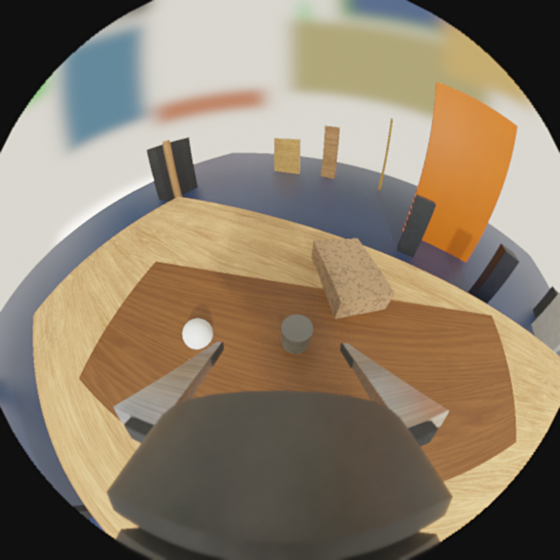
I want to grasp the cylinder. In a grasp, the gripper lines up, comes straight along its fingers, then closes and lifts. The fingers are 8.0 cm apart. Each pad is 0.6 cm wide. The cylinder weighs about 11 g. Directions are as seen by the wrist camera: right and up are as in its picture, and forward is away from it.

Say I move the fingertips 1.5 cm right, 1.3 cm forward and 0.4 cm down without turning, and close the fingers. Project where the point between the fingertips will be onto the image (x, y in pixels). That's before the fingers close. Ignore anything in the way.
(301, 346)

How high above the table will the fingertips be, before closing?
2.7 cm

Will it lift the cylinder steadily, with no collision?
No.

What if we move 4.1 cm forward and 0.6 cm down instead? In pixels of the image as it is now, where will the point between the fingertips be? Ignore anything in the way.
(281, 338)

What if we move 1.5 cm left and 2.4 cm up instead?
(258, 313)

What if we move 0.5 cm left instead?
(274, 348)

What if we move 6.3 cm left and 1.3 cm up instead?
(191, 325)
